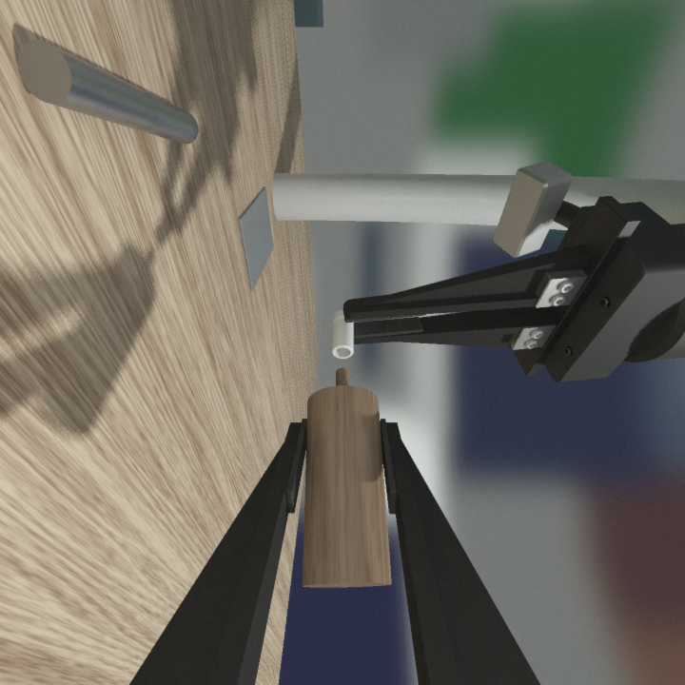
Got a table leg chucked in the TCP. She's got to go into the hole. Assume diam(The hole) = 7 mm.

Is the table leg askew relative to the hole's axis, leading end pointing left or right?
left
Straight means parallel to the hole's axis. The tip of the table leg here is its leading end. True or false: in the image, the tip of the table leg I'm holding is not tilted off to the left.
False
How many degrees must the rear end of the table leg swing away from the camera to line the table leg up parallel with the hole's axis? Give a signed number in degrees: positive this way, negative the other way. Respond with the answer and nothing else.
-3
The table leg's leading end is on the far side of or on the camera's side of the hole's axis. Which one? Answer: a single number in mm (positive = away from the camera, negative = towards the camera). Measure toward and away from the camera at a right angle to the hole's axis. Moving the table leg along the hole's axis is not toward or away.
1.6
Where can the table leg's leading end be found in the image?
[342, 371]
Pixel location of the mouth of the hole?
[342, 352]
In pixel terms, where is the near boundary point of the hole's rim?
[342, 347]
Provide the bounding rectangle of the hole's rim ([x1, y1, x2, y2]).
[334, 347, 350, 357]
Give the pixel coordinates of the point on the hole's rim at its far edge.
[342, 357]
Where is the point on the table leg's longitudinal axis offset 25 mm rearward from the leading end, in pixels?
[343, 424]
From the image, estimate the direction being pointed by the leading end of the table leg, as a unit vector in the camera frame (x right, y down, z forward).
[-0.02, -0.80, 0.59]
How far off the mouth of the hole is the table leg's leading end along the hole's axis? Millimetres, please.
9.0 mm
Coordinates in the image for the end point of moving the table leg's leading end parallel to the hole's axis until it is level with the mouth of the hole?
[342, 354]
